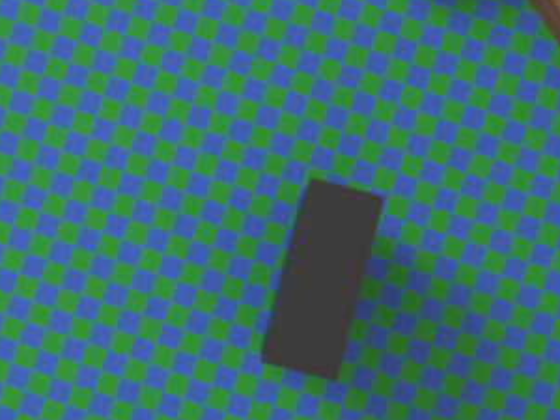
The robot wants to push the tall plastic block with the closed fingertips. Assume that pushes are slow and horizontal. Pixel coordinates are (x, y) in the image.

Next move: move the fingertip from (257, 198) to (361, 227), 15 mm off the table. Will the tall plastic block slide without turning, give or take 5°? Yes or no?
No
